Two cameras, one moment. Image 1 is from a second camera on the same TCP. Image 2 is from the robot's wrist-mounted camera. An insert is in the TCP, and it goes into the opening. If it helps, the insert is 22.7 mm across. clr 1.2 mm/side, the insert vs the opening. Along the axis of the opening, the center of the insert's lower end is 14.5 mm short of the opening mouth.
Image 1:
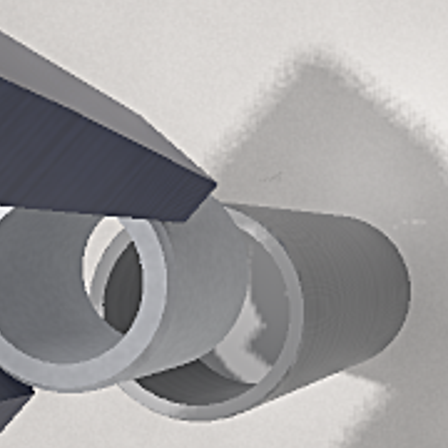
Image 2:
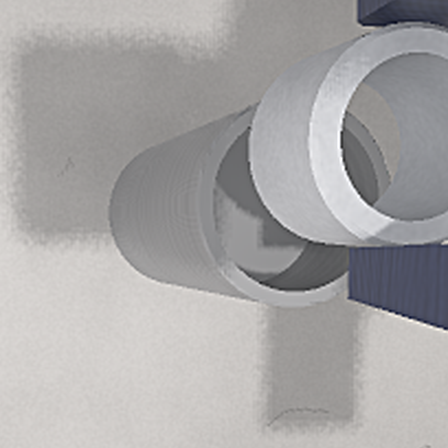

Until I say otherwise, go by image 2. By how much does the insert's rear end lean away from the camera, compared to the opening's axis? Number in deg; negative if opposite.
0

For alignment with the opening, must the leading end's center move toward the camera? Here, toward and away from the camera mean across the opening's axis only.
no

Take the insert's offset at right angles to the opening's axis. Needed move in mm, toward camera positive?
-1 mm

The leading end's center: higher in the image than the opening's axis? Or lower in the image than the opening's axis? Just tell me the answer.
higher
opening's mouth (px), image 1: (196, 311)
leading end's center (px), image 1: (152, 270)
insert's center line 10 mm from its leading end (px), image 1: (98, 276)
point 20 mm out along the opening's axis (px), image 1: (107, 323)
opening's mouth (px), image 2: (297, 202)
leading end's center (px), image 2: (337, 148)
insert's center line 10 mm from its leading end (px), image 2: (383, 142)
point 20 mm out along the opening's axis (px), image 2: (376, 194)
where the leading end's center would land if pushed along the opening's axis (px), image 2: (285, 160)
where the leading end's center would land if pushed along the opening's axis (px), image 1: (211, 268)
